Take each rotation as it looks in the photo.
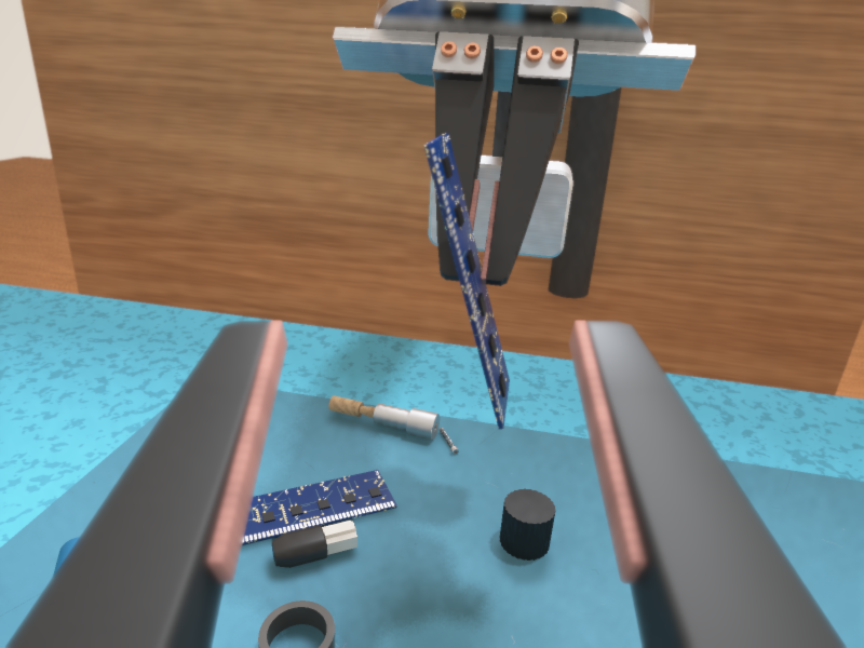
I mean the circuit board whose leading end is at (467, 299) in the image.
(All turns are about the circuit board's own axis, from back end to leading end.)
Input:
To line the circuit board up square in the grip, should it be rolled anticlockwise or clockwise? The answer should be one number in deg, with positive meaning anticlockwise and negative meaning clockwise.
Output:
-19
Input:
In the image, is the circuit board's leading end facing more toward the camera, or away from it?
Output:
Toward
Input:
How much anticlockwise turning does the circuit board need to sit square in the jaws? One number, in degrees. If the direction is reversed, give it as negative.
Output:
-19
